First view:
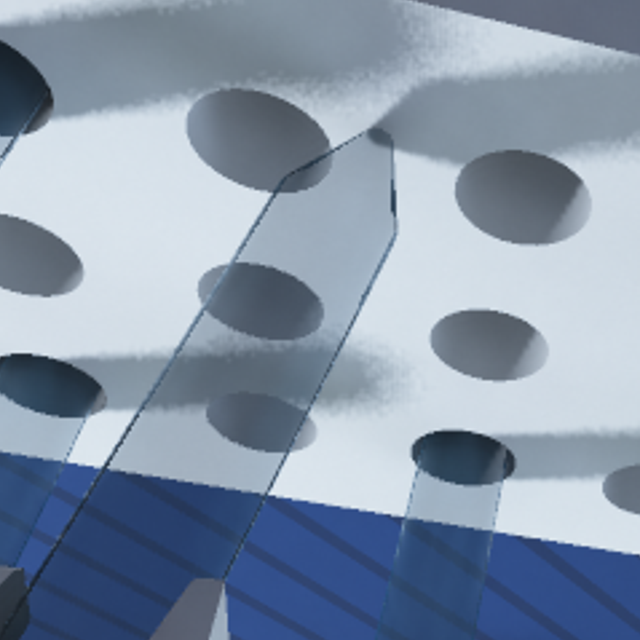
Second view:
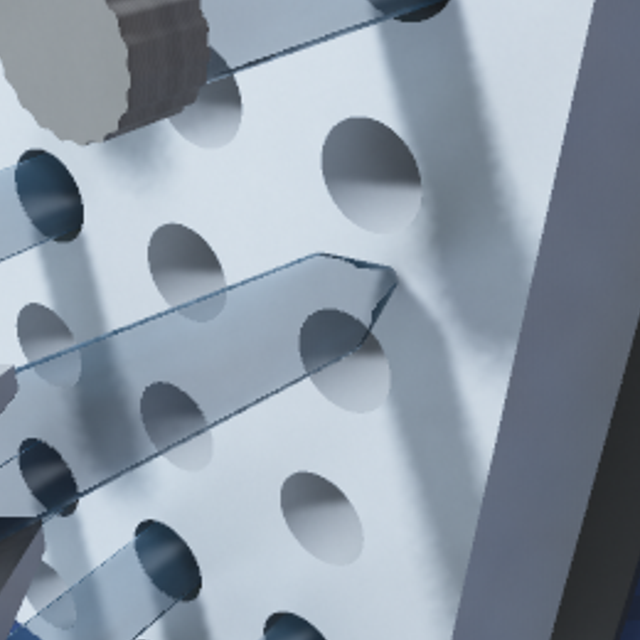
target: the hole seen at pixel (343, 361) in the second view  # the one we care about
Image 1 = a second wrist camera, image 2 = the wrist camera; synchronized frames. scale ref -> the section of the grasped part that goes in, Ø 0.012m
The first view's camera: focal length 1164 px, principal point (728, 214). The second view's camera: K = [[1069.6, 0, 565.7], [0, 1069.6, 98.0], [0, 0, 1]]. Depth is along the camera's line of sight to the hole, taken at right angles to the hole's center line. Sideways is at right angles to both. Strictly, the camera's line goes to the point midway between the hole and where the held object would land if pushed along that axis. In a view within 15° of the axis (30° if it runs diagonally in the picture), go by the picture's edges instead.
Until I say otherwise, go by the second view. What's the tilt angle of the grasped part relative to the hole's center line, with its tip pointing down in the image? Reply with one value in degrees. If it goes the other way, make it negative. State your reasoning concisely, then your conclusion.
Tip at (388, 277)
30 mm back along its center line: (196, 365)
If it were straight, that would be at (200, 406)
The difference has a component of 35.7 px up in the image
At about 10.37 px/mm, that's 35.7 / 10.37 = 3.4 mm
Its back end leans asin(3.4 / 30) = 7° that way, so its tip points down in the image
Answer: 7
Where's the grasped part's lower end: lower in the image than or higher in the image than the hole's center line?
Higher
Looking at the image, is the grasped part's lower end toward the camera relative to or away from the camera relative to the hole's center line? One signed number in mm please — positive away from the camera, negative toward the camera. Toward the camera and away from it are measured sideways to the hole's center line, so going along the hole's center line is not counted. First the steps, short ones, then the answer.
The second view: tip at (388, 277), hole at (343, 361)
The first view: tip at (379, 138), hole at (523, 199)
Let g be the gap along the axis, d the offset away from the second view's camera, and s the offset downward in the second view
s ≈ -5.2 mm
In the second view it looks -9.8 mm out along the axis: 0.76 g + 0.64 d + 0.02 s = -9.8
In the first view it looks -15.5 mm across the axis (right is positive): 0.8 d + 0.6 s = -15.5
Solving: g = 0.3 mm, d = -15.5 mm
Answer: -15.5
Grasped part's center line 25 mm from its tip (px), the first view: (272, 330)
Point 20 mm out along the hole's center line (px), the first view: (492, 349)
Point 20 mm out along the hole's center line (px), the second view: (229, 447)
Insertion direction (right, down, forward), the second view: [0.46, -0.28, 0.84]
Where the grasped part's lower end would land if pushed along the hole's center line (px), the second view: (389, 276)
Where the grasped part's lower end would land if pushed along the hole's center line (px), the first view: (379, 136)
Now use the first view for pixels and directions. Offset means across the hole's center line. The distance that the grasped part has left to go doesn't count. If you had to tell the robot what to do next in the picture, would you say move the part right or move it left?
I'd say move it right.
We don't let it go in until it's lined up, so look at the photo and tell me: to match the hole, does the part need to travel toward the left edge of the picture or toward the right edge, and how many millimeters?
Toward the right edge, 15.9 mm
